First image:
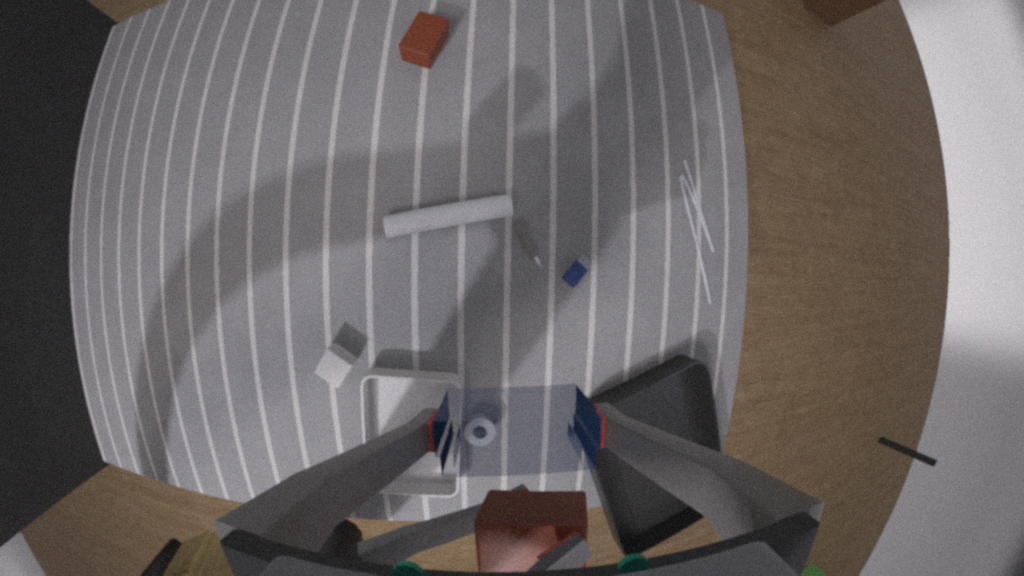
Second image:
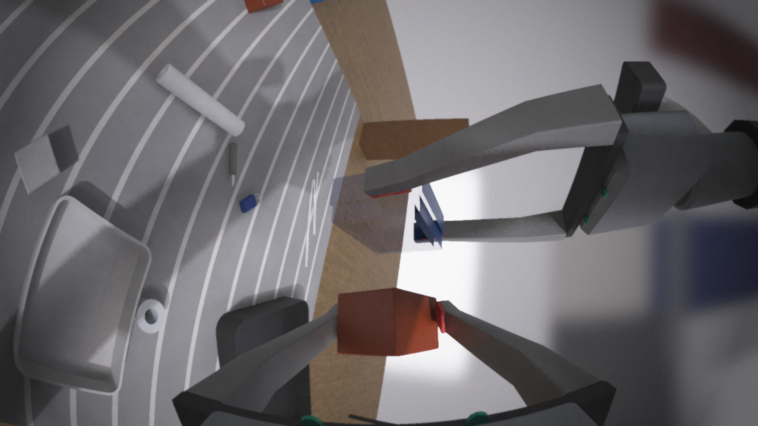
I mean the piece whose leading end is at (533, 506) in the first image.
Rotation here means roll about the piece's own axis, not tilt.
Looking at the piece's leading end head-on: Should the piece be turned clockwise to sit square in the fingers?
No
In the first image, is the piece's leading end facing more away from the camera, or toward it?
Toward
